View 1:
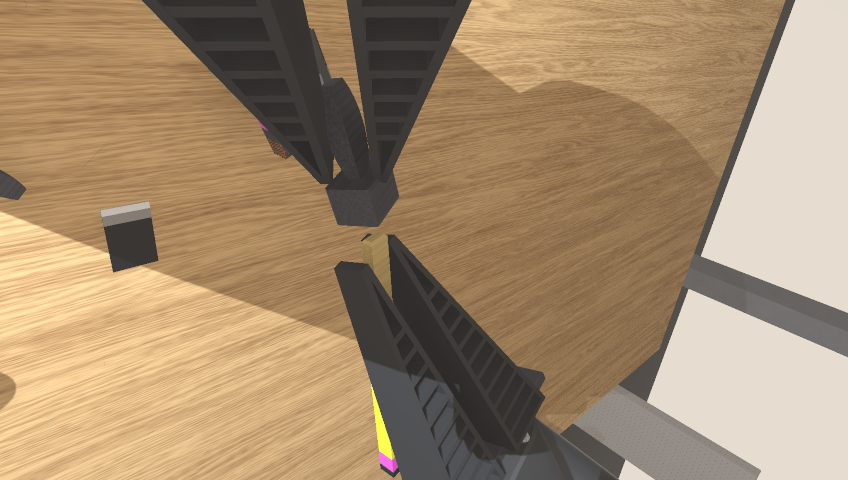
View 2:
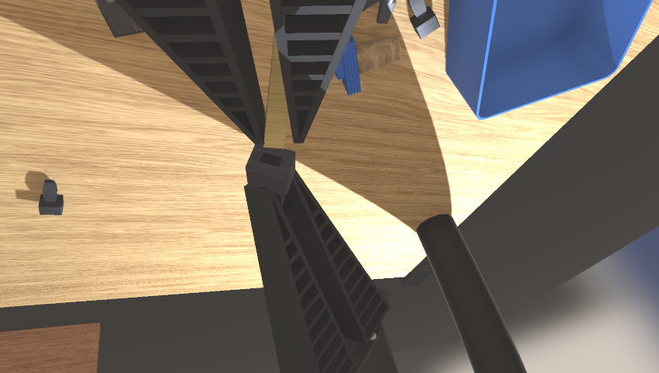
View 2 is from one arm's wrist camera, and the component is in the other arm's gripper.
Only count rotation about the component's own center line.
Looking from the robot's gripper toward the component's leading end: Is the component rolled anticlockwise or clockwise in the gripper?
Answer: clockwise
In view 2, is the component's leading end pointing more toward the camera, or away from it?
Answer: toward
